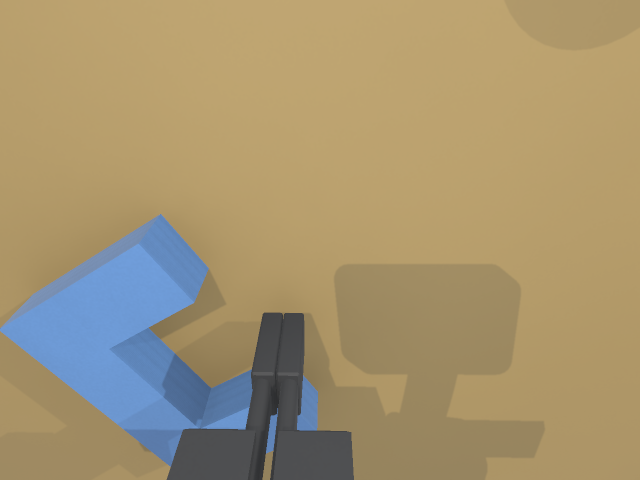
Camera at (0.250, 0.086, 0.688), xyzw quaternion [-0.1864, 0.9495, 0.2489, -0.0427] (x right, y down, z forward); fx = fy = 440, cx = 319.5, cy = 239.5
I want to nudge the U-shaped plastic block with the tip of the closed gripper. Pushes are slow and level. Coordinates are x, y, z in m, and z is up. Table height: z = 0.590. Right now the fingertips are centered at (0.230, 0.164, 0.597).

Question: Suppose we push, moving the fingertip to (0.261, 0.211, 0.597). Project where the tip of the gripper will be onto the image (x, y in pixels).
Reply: (138, 410)

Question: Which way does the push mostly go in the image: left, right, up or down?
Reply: left

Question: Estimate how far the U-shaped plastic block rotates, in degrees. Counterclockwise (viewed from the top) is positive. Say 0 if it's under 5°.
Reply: -31
